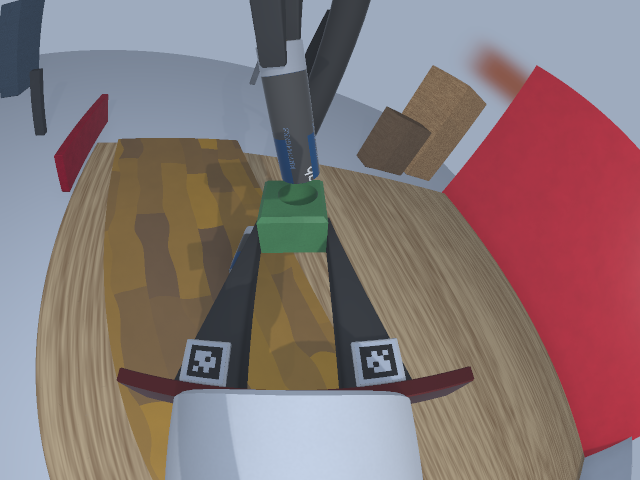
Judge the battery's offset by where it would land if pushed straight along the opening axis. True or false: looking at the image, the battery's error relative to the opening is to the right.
True

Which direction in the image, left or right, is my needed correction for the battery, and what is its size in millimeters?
Left, 2 mm

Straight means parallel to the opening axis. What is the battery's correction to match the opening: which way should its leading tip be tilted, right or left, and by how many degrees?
Left, 8 degrees

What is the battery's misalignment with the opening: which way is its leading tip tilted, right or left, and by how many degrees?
Right, 8 degrees

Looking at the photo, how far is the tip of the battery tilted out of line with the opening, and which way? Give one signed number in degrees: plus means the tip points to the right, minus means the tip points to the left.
8°

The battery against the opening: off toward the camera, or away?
away
